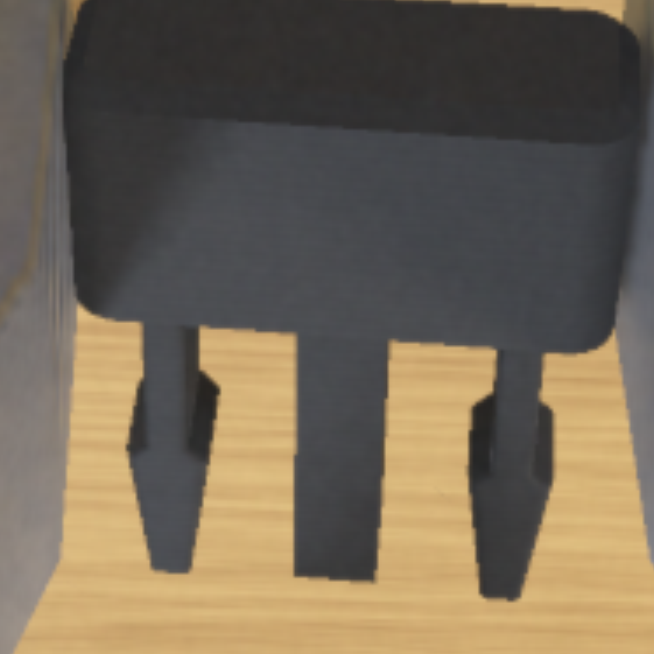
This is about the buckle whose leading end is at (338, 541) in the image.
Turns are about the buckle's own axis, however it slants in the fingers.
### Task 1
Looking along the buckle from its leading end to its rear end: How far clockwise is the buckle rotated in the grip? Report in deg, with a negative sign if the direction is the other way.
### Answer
-6
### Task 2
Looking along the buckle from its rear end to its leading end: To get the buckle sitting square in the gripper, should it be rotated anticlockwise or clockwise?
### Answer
Anticlockwise
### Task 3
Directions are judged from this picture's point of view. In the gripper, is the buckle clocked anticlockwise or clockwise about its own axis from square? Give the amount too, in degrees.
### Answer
Clockwise, 6°
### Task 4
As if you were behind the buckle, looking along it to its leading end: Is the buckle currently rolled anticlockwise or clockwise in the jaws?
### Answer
Clockwise
